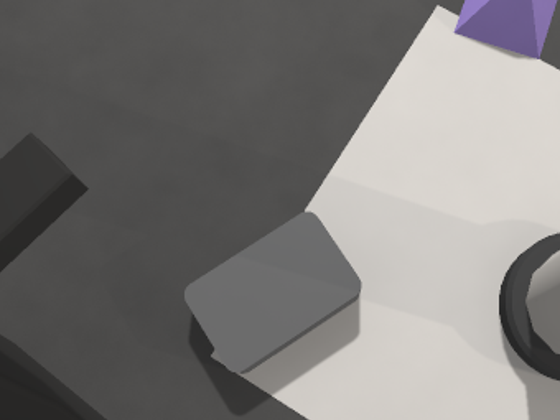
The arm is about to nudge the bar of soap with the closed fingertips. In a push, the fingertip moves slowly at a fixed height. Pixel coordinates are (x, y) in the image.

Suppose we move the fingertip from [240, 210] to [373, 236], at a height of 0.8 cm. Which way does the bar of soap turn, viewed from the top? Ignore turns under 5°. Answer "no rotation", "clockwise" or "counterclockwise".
clockwise
